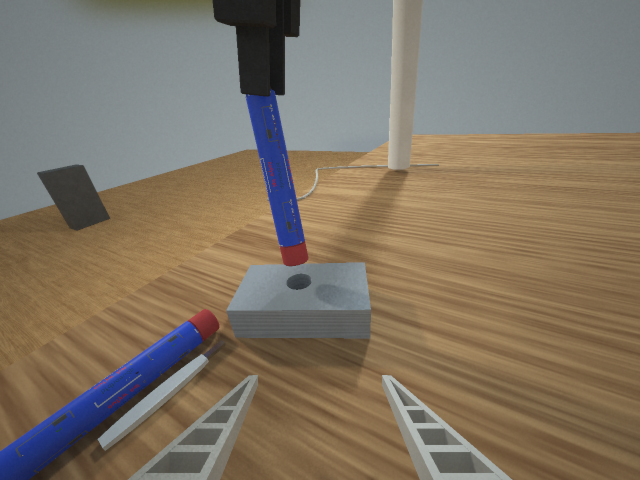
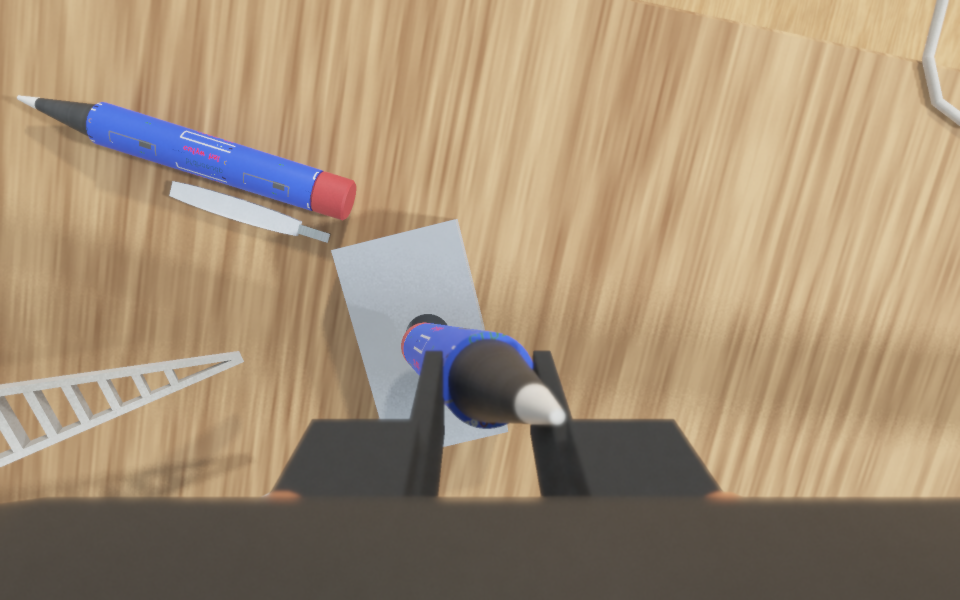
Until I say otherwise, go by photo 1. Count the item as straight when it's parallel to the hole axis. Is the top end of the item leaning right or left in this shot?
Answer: Left.
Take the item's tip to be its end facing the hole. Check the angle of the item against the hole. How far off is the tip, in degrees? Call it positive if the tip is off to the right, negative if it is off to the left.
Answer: +4°
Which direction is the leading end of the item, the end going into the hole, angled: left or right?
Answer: right
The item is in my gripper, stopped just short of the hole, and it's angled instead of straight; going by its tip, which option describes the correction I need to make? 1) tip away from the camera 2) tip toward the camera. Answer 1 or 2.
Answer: 1
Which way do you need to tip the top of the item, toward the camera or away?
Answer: toward
